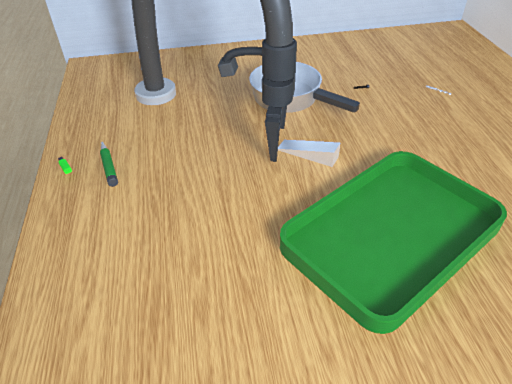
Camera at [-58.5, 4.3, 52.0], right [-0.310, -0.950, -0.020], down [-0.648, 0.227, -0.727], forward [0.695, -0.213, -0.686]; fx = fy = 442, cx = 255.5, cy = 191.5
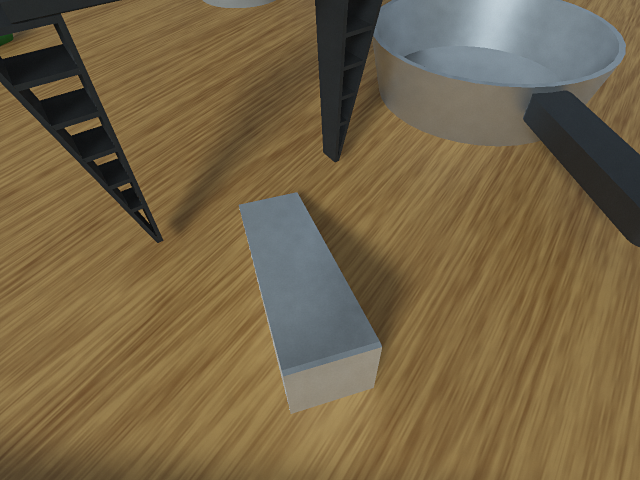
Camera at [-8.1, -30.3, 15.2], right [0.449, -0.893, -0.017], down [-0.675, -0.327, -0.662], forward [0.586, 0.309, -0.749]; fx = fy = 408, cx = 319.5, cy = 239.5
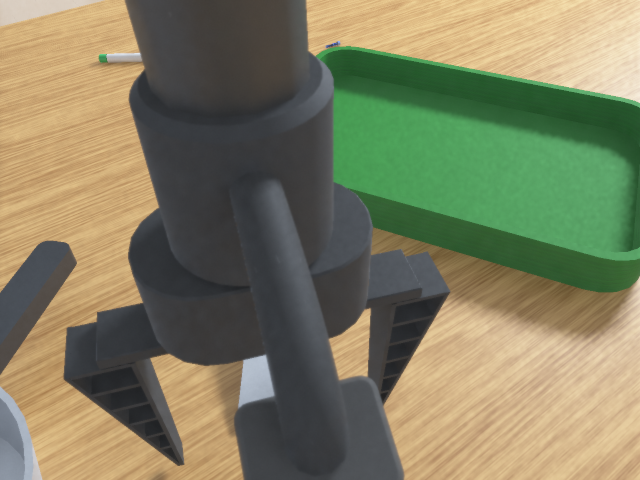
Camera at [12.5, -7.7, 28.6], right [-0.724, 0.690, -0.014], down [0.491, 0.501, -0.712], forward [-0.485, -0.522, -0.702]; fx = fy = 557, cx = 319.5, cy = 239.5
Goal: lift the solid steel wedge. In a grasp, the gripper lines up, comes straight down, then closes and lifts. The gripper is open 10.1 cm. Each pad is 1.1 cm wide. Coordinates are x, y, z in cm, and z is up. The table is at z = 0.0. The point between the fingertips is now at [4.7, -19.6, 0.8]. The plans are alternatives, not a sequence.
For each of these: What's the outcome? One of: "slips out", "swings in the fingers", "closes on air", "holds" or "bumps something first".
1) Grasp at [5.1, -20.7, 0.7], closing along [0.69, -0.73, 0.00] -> closes on air
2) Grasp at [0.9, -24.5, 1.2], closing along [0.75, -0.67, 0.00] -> closes on air
